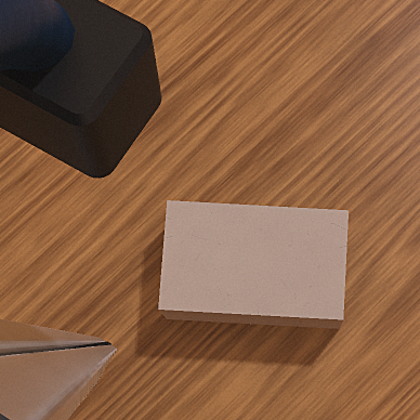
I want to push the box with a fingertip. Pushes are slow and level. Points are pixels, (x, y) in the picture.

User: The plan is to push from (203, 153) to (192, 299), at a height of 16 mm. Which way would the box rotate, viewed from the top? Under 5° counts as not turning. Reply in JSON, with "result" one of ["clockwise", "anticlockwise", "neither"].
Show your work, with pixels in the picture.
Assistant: In the picture, it goes mostly down.
The center of mass is at (255, 266).
The push's line passes left of the center of mass.
Pushing down, left of the center of mass, turns it counterclockwise.
Answer: {"result": "anticlockwise"}
